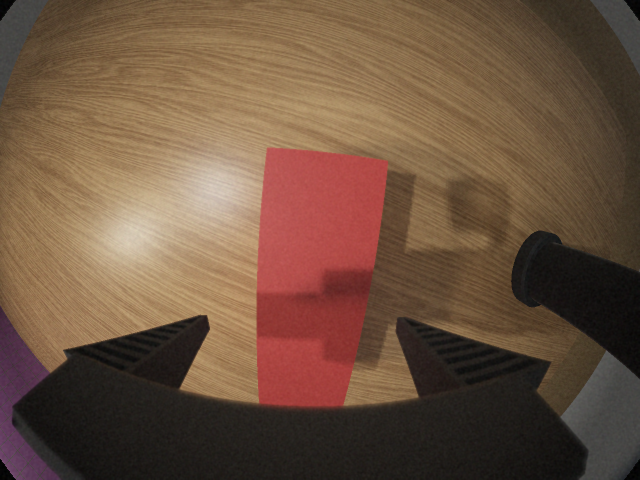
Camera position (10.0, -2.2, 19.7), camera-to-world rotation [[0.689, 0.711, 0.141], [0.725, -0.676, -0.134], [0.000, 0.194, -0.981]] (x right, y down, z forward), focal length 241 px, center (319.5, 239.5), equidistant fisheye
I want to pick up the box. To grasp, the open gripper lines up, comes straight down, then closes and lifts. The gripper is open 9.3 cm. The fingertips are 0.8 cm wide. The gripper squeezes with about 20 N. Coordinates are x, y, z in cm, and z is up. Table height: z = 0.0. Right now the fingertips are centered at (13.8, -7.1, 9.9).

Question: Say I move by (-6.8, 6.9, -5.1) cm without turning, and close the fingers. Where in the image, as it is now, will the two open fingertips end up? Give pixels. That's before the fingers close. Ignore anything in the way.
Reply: (237, 140) and (384, 138)

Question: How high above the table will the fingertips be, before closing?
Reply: 4.8 cm

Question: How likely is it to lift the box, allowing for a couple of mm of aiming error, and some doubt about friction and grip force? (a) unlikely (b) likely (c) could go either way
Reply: a

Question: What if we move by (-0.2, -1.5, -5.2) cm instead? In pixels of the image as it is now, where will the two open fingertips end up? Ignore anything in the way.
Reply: (224, 295) and (356, 297)

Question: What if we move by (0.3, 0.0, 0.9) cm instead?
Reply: (205, 335) and (405, 337)
